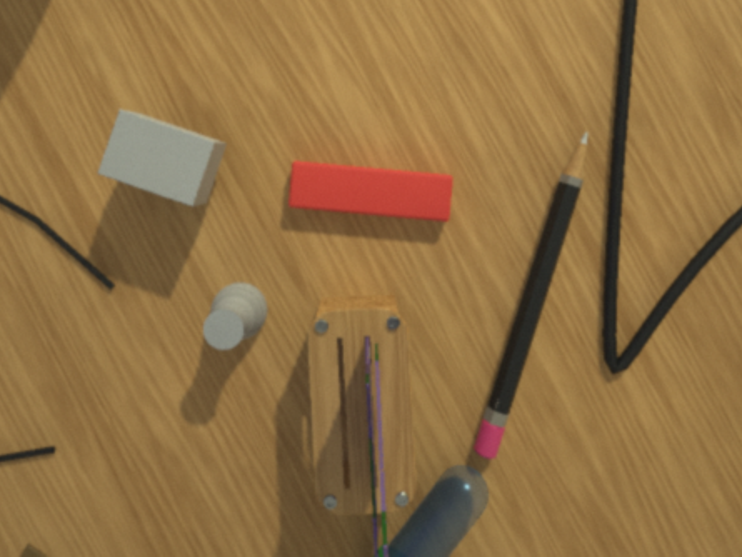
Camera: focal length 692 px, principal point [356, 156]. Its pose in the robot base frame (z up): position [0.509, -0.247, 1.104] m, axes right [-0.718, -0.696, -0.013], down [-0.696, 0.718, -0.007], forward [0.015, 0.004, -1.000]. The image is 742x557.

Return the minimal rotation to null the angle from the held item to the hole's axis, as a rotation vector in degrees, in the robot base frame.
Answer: [7, 8, 0]
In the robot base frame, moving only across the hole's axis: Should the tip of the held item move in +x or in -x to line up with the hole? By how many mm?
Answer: +x, 2.7 mm
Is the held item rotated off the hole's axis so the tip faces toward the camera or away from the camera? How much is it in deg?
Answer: Toward, 11 deg
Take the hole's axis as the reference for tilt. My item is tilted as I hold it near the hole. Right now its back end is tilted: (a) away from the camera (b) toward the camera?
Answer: a
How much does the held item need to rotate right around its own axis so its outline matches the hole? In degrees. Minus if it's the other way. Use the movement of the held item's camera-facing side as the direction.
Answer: 0
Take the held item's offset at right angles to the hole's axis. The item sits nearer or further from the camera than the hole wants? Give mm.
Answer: Nearer, 9.5 mm.
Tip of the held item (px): [380, 422]
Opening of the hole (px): [343, 413]
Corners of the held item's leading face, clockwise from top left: [374, 347], [377, 346], [385, 495], [382, 495]
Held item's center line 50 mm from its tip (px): [385, 535]
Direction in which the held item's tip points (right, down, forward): [0.01, -0.18, 0.98]
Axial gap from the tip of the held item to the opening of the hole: 33.1 mm
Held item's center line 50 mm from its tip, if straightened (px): [384, 499]
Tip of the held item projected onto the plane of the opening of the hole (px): [378, 388]
